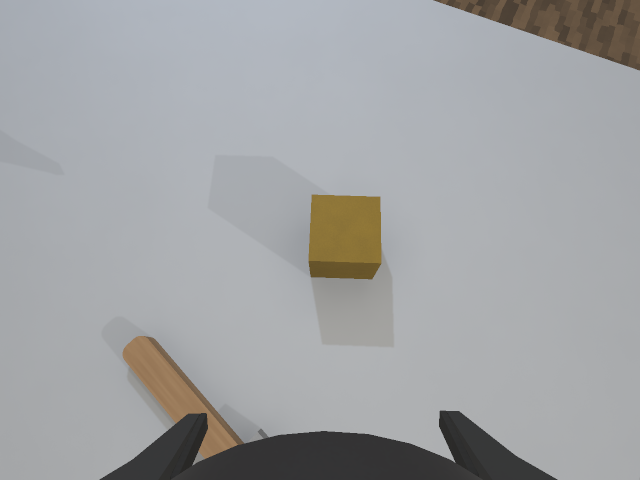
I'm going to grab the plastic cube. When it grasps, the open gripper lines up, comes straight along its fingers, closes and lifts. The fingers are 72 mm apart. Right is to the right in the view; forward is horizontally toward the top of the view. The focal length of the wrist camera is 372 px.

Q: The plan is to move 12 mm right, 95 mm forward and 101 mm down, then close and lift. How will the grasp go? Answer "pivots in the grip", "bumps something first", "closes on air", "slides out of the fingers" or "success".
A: success

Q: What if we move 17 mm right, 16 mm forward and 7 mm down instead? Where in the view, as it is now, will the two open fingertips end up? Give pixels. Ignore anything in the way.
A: [268, 367] and [479, 364]

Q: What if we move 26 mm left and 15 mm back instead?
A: [116, 474] and [356, 471]

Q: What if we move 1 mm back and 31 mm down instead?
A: [230, 410] and [415, 408]
